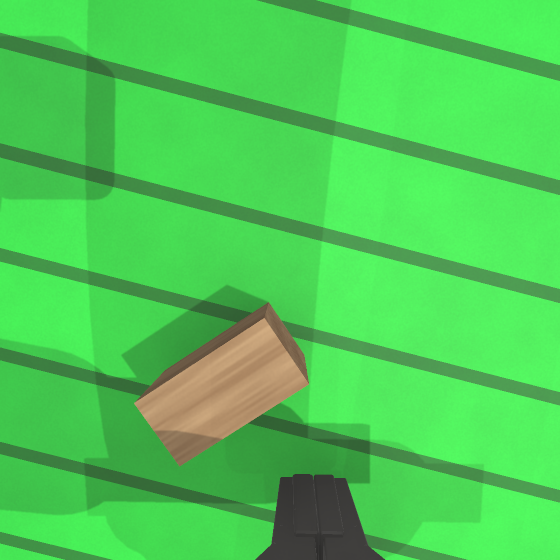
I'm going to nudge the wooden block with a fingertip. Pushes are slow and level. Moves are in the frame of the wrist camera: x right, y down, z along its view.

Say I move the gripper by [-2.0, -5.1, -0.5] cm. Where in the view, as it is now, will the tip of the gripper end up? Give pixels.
[252, 345]

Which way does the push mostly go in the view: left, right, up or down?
up

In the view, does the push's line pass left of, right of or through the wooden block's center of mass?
Right of it

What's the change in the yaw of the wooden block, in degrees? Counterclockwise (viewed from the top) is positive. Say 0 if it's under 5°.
41
